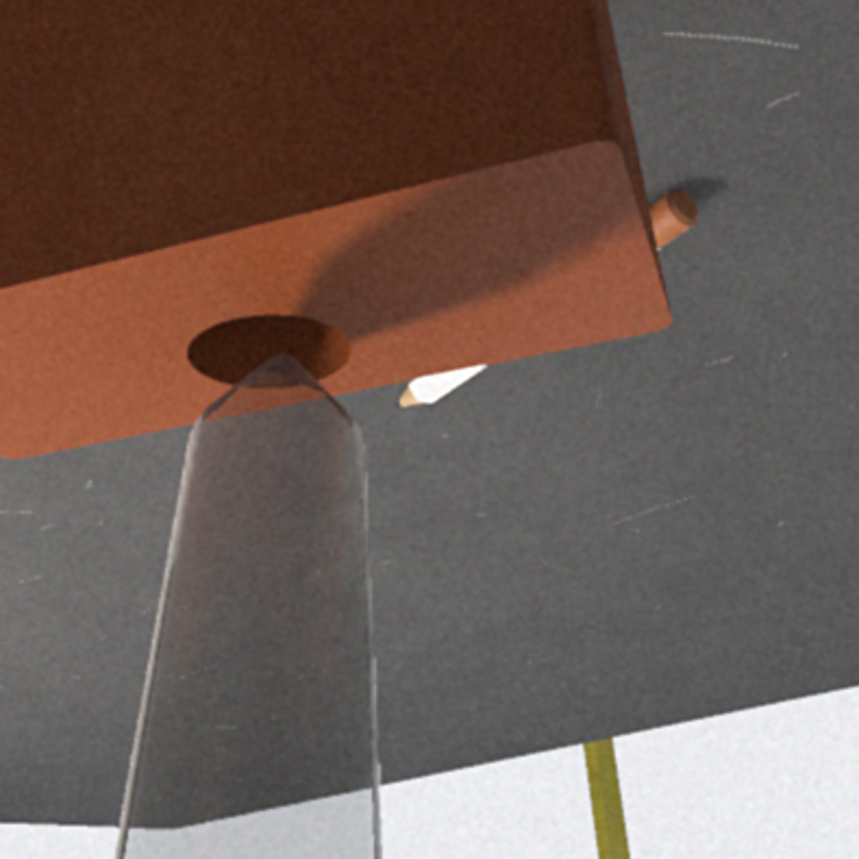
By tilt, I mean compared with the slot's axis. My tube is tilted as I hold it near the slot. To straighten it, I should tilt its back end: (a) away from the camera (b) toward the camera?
a
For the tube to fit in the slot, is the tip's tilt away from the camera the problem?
Yes
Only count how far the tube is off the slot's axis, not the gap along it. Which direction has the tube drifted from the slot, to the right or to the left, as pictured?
It has drifted to the right.
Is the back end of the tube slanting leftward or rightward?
It slants leftward.
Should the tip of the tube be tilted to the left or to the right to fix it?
The tip should be tilted to the left.
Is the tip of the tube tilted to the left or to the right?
The tip is tilted to the right.
